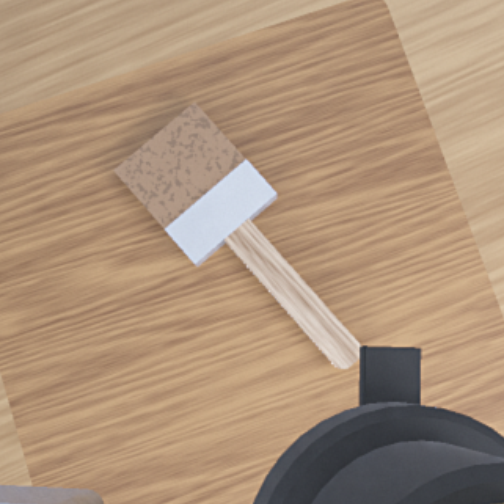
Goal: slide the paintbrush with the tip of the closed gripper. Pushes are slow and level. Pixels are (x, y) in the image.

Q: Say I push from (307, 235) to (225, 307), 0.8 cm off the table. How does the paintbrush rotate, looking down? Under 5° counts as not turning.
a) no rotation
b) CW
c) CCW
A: b
